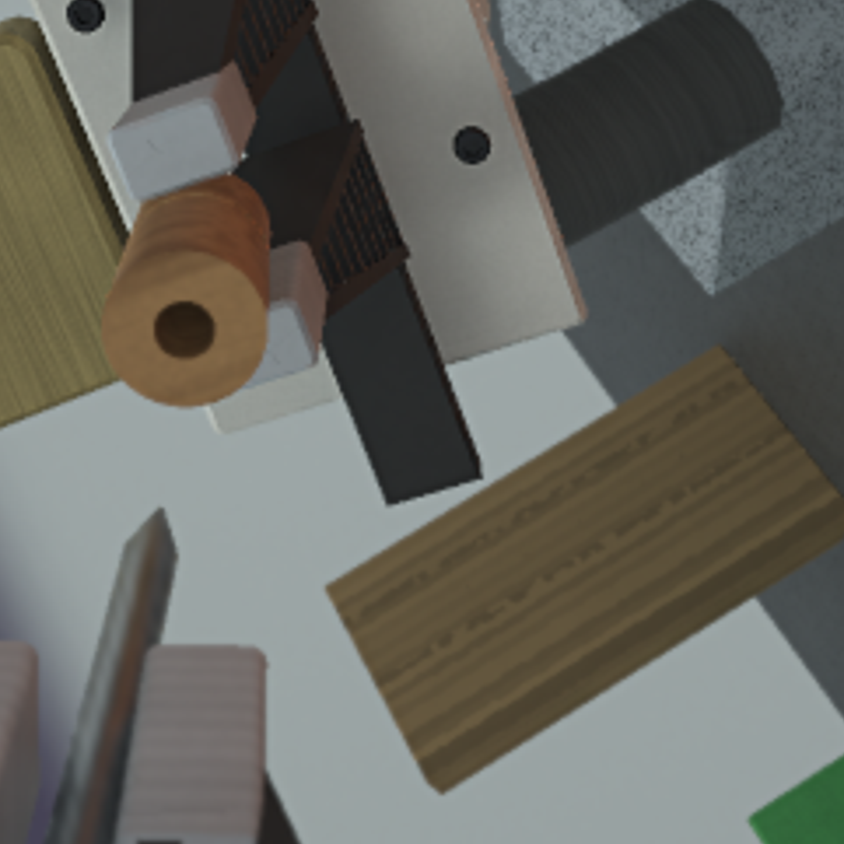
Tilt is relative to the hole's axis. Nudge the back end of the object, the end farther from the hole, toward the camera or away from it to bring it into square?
Toward the camera
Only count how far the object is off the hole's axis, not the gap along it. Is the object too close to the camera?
No.
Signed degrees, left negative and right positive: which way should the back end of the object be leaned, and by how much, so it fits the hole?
+2°
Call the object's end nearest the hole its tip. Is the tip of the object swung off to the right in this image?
Yes.
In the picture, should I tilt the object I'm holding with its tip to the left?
Yes
